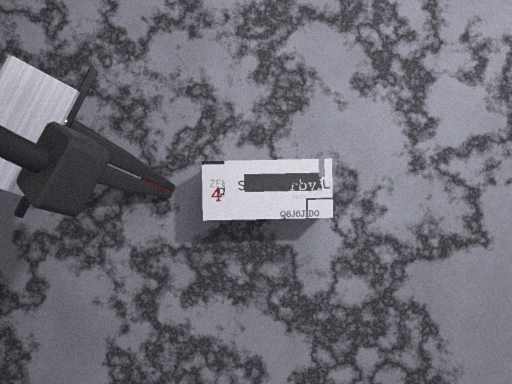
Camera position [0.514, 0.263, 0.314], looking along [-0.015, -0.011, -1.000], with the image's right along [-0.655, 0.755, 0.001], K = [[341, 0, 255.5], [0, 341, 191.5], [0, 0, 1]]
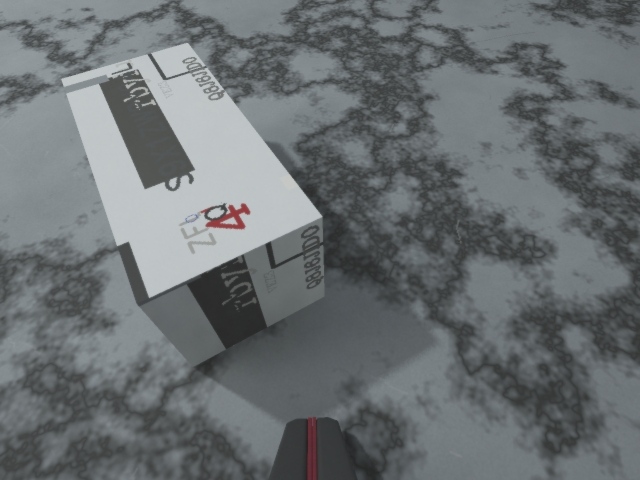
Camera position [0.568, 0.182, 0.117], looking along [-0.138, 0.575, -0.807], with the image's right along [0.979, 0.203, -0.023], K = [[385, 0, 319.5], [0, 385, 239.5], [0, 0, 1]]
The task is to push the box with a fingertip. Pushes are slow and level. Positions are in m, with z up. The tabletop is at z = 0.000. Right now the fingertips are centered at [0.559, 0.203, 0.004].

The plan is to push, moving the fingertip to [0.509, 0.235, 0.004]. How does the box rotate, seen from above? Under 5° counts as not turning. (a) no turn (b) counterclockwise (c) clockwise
c

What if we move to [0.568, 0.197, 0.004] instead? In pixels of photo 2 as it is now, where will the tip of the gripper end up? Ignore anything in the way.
[341, 454]

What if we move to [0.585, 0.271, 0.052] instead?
[457, 128]

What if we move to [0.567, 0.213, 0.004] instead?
[346, 390]

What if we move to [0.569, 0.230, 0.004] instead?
[362, 333]

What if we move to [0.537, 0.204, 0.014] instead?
[229, 390]
